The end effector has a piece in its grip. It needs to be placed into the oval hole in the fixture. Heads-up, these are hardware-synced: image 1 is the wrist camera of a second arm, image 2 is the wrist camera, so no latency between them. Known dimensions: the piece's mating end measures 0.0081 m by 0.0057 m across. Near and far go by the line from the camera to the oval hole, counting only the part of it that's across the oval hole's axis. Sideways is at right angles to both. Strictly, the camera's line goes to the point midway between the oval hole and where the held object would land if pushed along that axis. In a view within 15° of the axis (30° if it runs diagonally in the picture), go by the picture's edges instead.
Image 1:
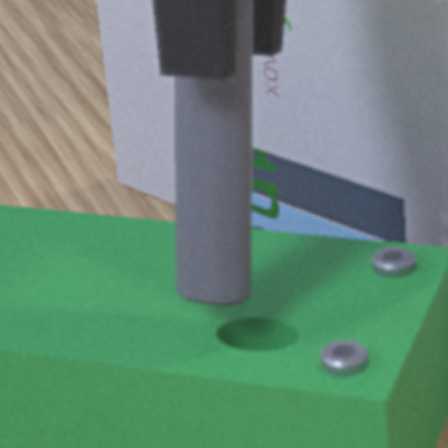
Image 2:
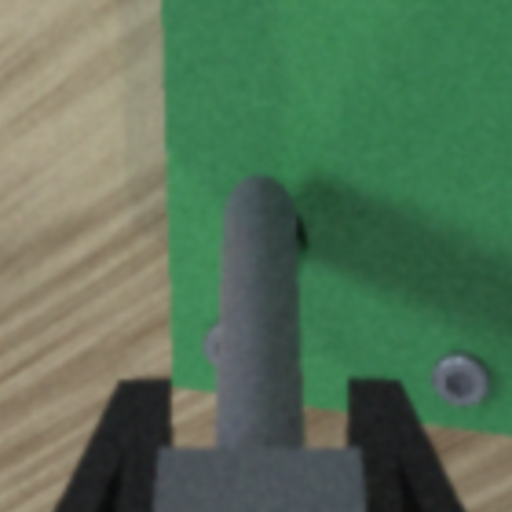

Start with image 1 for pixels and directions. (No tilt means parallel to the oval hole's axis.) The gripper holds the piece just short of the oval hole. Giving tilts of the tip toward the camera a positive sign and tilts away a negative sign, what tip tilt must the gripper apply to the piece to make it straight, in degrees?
-12.8°
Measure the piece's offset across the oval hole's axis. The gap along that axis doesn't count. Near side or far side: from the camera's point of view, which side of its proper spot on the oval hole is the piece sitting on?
Far side
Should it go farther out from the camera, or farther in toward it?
Farther in toward the camera, 2 mm.
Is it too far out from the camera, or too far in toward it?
Too far out from the camera, 2 mm.
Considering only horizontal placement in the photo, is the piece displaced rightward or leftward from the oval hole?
It's displaced leftward.
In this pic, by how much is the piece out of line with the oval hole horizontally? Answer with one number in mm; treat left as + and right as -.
+4 mm
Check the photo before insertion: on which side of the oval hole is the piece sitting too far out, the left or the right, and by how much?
The left, 4 mm
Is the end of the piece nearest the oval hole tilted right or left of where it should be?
left
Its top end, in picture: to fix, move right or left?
left
